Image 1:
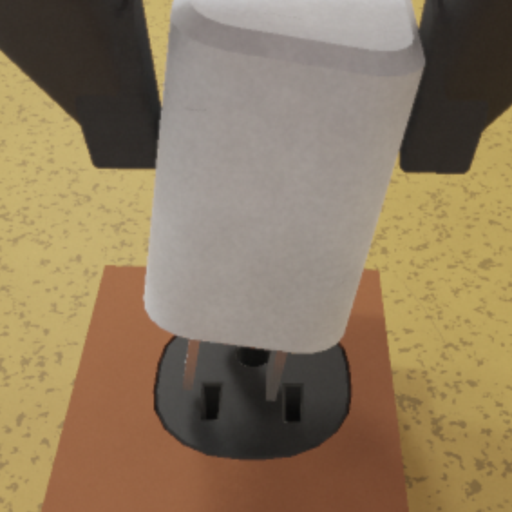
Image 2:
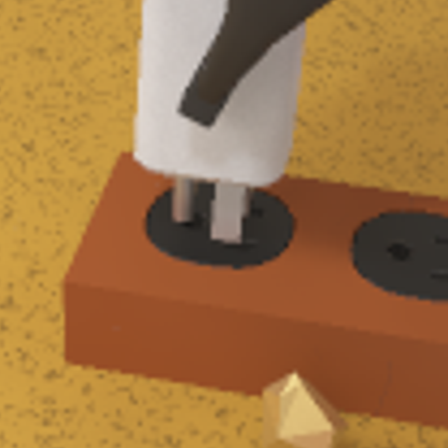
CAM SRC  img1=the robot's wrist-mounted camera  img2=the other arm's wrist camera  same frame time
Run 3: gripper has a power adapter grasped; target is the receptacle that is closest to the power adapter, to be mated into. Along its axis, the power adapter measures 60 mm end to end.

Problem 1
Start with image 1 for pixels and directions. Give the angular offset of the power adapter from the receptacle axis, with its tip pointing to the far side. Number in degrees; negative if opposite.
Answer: 1.1
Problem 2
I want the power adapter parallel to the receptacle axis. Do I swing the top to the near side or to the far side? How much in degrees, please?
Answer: 1.1 deg to the far side
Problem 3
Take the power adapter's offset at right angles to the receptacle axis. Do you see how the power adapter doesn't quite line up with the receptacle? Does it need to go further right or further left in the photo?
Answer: It needs to go further right.
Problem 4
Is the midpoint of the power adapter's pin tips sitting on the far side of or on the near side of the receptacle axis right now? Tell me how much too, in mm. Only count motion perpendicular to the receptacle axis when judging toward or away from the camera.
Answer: 2.2 mm to the far side
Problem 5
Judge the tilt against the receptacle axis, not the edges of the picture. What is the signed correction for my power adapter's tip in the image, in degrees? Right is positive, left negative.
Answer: 9.1°
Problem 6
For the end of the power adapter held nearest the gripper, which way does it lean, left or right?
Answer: right
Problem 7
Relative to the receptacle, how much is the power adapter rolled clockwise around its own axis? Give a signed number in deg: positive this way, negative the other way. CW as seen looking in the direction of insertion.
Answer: 0.0
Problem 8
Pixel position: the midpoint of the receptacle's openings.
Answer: (253, 378)
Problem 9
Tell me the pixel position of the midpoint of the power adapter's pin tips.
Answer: (231, 358)
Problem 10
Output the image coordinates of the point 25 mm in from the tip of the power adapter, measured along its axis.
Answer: (255, 231)
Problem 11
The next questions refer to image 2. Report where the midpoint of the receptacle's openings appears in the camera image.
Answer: (219, 223)
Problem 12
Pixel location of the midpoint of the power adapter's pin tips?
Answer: (208, 223)
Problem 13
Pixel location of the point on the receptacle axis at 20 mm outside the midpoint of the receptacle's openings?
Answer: (223, 148)
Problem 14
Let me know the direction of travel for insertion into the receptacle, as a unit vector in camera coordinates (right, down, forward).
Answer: [0.00, 0.79, 0.61]
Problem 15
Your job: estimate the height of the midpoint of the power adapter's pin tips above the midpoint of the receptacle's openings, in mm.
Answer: 2.2
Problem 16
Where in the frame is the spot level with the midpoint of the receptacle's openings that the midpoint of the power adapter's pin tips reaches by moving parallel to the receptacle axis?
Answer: (207, 231)
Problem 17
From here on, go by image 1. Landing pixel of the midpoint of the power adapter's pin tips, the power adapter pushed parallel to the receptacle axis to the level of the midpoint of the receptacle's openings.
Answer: (231, 368)
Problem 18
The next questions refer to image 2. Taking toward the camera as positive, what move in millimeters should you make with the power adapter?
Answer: -3.1 mm
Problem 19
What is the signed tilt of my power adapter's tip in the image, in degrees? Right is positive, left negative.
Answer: -2.1°
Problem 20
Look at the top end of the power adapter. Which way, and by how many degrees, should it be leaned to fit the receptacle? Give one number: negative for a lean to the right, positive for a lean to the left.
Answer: +2.1°
